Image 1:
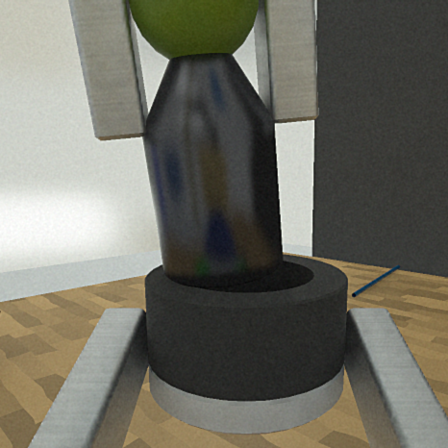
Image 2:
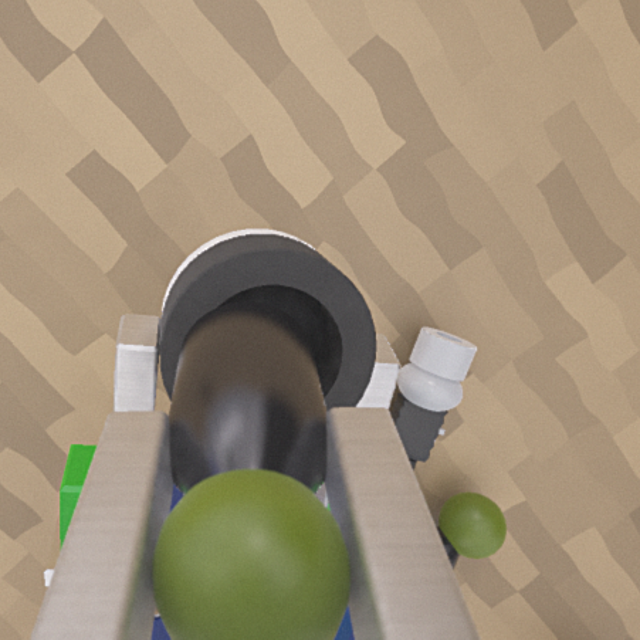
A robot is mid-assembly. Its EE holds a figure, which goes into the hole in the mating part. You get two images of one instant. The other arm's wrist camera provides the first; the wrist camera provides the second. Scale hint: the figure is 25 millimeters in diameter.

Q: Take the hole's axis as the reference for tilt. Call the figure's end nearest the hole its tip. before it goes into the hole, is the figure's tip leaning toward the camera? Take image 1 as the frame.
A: no
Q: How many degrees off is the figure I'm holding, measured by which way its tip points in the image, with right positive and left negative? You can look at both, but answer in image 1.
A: 5.2°
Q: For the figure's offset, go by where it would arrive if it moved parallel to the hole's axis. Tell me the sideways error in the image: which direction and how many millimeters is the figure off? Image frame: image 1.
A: Left, 5 mm
